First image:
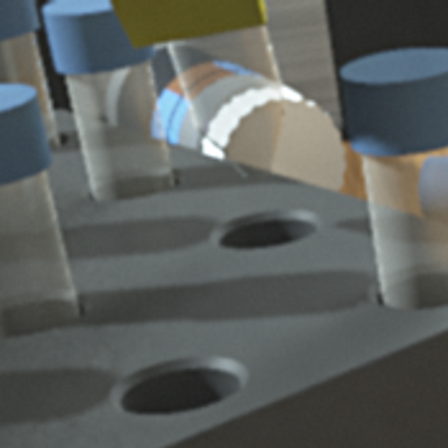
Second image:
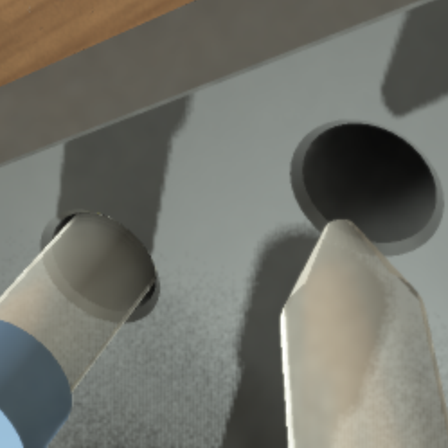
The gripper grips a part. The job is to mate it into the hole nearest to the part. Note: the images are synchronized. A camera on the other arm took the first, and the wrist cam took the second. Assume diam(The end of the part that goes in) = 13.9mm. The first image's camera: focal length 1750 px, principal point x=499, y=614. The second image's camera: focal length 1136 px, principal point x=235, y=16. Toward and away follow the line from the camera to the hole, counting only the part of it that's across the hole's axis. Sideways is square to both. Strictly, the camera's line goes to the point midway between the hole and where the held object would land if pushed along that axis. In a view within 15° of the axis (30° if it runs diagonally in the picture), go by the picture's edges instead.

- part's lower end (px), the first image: x=258, y=174
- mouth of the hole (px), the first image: x=266, y=229
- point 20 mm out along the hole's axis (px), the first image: x=243, y=100
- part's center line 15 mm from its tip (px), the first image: x=235, y=97
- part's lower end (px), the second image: x=340, y=231
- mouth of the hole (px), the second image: x=365, y=189
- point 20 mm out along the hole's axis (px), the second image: x=302, y=301
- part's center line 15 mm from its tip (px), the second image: x=356, y=341
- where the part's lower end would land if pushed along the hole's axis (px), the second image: x=365, y=187
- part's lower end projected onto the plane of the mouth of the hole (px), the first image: x=268, y=228

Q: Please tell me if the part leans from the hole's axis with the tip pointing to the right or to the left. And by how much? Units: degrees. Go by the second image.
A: left, 24°

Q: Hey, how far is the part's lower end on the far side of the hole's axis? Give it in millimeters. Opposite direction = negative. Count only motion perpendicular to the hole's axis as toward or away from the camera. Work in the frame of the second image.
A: -0.3
